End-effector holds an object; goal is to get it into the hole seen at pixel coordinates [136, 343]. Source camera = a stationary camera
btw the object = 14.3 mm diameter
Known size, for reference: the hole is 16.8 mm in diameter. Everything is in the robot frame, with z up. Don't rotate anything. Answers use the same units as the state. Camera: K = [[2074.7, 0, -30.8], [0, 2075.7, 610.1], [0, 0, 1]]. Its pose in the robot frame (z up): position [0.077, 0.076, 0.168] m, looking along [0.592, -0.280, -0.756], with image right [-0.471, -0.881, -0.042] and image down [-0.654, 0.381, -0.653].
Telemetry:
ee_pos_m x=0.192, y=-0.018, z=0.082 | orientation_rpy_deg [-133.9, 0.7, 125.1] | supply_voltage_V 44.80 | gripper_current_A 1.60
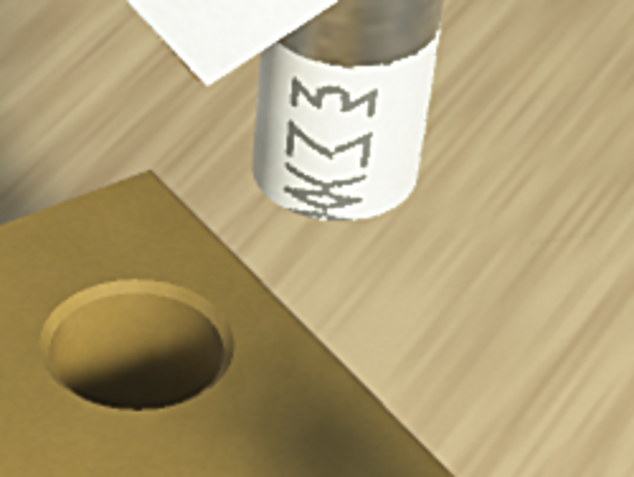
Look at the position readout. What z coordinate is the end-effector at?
0.082

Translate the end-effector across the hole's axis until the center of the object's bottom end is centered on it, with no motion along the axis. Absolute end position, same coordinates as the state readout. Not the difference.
x=0.202, y=-0.004, z=0.082

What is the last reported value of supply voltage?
44.80 V
